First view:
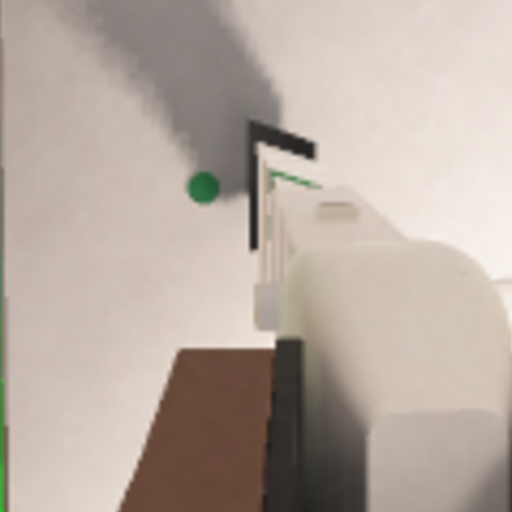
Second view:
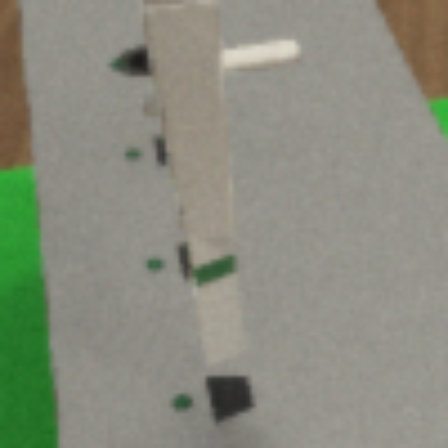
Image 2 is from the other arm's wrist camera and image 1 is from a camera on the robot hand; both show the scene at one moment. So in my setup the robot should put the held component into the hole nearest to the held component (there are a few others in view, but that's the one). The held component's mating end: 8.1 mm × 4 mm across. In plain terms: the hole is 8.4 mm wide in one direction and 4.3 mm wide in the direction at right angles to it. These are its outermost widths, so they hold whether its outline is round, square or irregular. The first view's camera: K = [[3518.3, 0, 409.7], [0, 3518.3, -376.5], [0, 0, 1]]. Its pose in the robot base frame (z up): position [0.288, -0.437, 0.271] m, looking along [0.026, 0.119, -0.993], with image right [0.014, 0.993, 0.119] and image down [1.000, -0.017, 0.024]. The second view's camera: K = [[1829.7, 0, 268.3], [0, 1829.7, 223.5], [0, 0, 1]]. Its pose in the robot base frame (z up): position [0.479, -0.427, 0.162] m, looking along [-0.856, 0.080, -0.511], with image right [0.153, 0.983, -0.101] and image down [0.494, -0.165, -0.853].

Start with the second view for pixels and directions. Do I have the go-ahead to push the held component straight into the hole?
Yes. It's lined up and straight, so slide it straight in.
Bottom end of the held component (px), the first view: [290, 206]
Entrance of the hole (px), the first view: [282, 184]
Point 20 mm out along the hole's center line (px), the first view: [311, 248]
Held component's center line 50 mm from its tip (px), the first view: [385, 410]
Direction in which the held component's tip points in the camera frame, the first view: [-0.12, -0.02, 0.99]
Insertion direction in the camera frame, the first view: [-0.12, -0.02, 0.99]
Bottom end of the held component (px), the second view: [222, 341]
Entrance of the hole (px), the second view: [230, 395]
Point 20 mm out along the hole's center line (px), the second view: [207, 226]
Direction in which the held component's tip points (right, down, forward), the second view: [0.10, 0.85, 0.51]
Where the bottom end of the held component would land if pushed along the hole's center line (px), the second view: [230, 396]
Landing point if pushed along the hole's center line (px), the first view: [281, 186]
